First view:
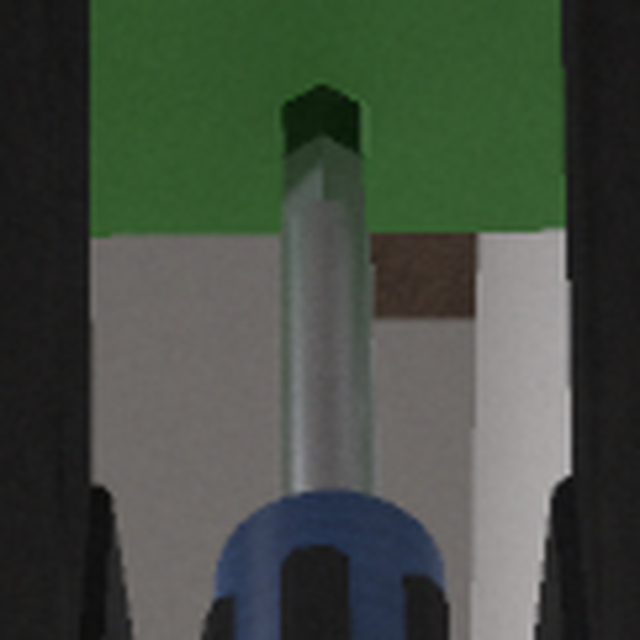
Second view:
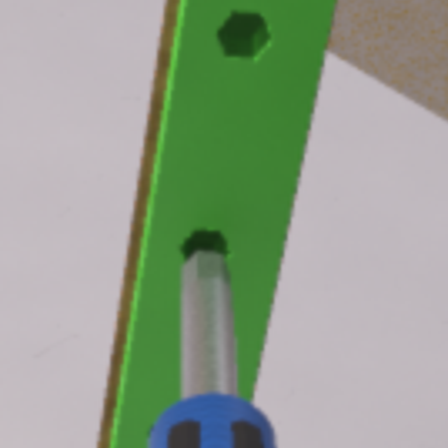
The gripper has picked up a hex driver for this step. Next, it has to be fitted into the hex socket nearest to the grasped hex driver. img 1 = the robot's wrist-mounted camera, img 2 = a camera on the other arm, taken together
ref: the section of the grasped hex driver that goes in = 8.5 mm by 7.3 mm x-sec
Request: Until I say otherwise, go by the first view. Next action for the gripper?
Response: It's lined up and straight, so push it straight in.
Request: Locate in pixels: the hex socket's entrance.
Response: (322, 131)
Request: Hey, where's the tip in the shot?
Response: (323, 176)
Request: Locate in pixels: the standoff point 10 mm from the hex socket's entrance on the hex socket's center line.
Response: (323, 198)
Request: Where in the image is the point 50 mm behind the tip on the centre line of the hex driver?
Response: (329, 559)
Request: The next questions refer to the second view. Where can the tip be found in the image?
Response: (205, 269)
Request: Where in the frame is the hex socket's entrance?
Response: (205, 250)
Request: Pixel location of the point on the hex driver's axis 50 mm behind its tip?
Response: (212, 435)
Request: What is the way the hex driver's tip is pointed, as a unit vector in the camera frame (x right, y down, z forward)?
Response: [0.06, -0.56, 0.83]
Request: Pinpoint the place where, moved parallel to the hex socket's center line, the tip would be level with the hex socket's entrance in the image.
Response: (205, 250)
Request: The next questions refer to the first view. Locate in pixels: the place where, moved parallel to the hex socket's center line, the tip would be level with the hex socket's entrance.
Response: (322, 131)
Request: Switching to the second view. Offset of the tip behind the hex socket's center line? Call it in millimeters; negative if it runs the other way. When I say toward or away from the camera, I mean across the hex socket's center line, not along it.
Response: 0.0
